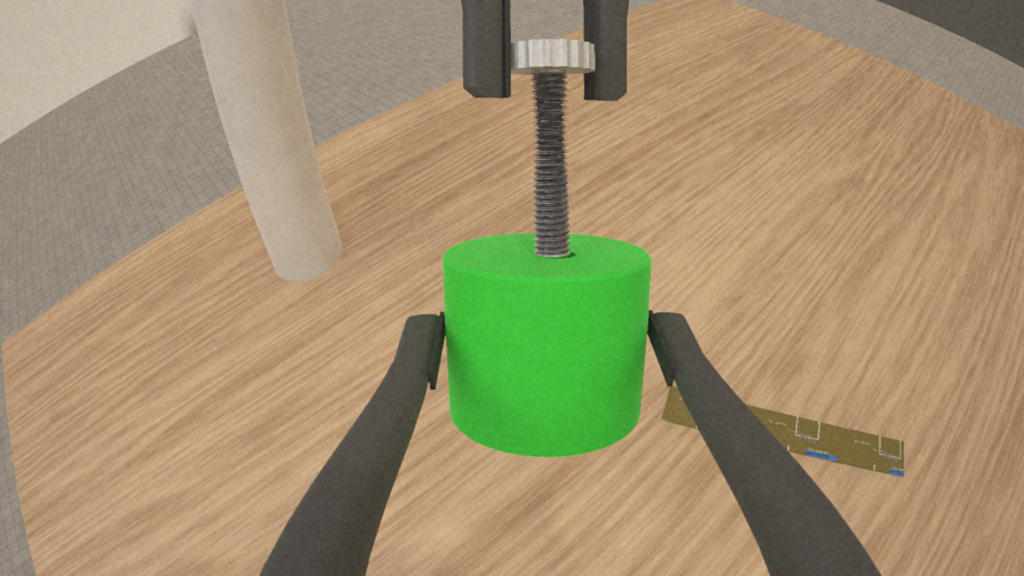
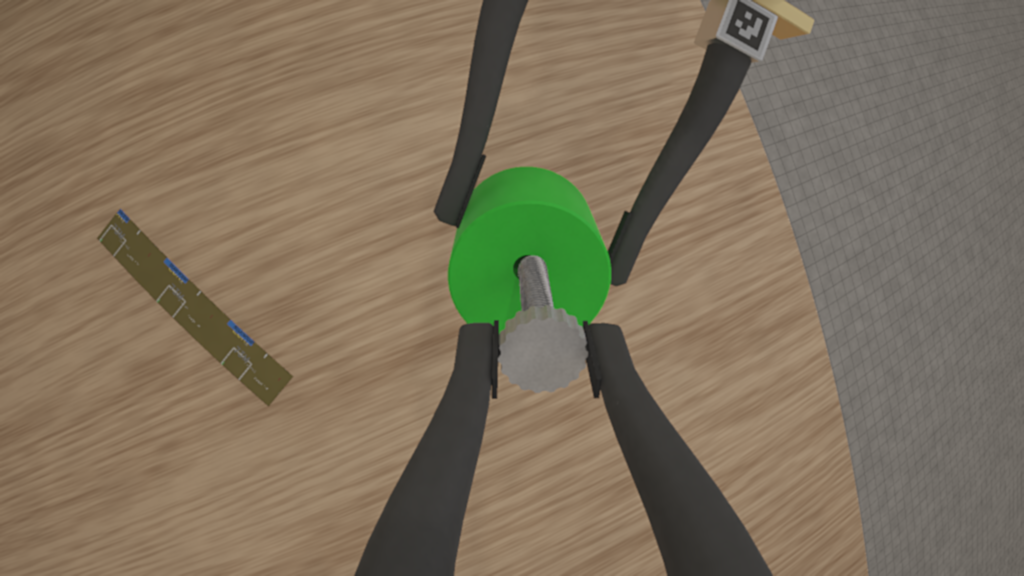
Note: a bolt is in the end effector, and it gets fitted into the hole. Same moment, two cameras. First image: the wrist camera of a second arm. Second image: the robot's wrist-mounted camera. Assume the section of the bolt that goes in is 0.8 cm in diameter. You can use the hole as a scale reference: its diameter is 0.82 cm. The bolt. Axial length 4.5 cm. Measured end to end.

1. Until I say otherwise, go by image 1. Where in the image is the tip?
(552, 254)
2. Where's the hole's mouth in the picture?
(557, 254)
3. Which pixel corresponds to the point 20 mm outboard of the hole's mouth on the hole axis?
(557, 162)
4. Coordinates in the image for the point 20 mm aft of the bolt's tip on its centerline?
(550, 161)
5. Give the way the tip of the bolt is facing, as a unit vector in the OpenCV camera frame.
[0.02, 0.96, 0.27]
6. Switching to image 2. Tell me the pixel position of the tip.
(532, 267)
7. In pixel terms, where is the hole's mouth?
(527, 268)
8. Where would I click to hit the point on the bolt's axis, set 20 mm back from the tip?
(536, 301)
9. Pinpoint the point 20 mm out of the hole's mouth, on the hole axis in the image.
(530, 301)
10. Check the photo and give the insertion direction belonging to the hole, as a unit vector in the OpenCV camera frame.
[-0.01, -0.44, 0.90]
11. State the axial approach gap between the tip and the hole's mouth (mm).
0.2
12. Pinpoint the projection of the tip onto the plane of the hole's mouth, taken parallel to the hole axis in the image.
(532, 267)
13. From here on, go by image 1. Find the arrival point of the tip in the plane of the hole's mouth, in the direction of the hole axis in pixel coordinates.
(552, 255)
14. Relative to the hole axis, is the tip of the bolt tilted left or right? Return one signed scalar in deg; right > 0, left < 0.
1
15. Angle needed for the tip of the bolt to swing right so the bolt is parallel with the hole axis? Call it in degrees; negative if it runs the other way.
-1
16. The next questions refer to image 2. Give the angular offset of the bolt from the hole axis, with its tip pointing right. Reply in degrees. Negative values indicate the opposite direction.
-1
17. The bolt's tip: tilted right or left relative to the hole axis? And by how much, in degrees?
1° left
